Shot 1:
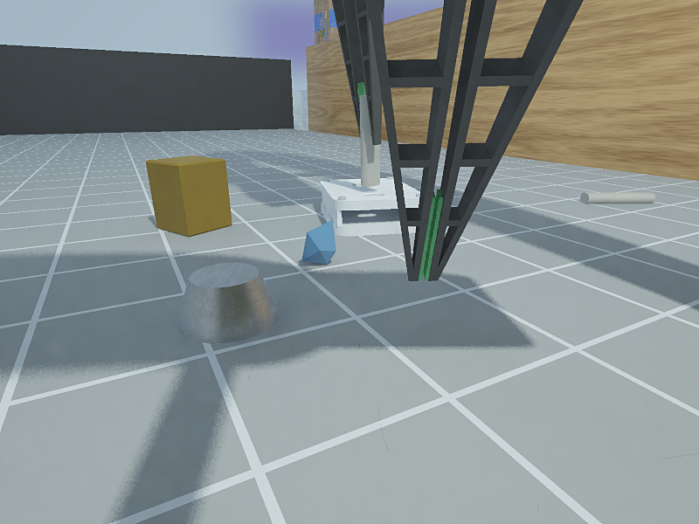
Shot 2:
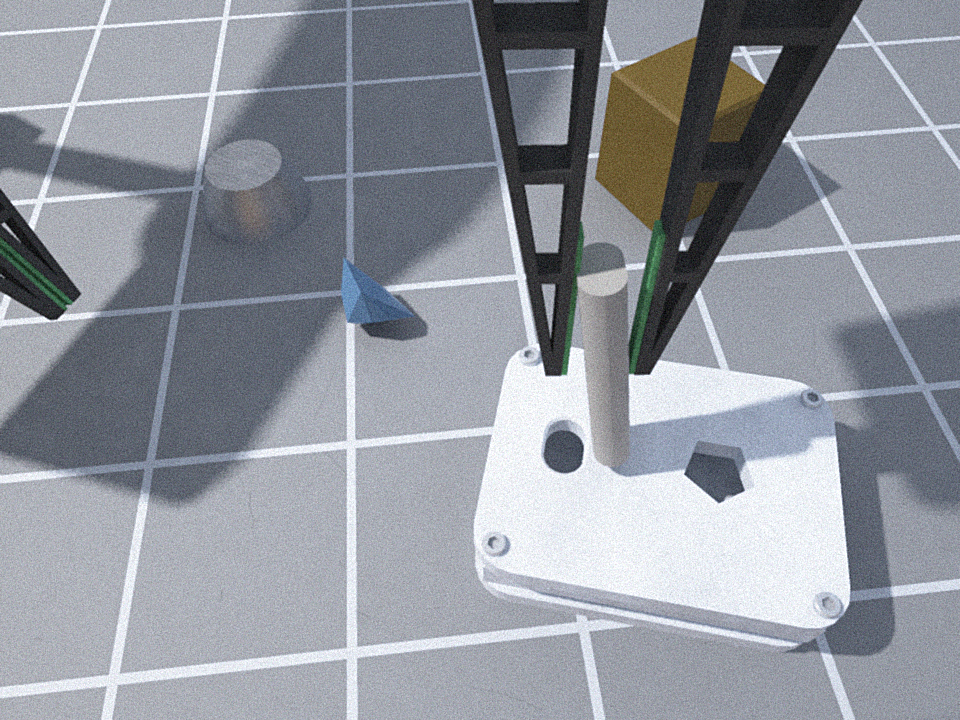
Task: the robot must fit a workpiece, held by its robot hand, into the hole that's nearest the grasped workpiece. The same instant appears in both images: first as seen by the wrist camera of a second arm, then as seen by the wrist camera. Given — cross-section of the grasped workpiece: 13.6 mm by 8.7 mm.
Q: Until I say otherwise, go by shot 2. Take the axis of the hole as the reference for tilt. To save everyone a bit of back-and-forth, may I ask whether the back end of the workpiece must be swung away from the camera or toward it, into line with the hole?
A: Toward

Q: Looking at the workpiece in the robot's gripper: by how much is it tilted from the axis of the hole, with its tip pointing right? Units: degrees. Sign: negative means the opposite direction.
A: +10

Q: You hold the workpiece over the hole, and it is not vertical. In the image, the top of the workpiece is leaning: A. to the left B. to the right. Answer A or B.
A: A

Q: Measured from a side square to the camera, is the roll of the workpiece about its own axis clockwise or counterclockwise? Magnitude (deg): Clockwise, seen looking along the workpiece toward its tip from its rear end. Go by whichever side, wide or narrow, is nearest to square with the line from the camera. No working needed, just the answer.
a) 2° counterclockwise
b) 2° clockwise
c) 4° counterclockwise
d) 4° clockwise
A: c

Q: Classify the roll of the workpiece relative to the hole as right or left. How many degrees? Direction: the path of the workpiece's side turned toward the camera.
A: right, 11°
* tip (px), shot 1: [370, 184]
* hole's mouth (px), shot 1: [373, 194]
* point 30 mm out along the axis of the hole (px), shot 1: [374, 148]
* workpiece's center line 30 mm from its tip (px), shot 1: [370, 140]
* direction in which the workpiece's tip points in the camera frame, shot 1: [0.02, 0.85, 0.52]
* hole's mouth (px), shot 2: [565, 444]
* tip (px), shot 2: [610, 442]
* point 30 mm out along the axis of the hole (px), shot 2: [577, 379]
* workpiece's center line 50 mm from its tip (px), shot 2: [602, 298]
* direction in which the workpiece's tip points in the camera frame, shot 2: [0.17, 0.62, 0.76]
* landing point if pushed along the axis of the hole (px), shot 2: [607, 451]
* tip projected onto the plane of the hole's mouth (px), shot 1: [370, 191]
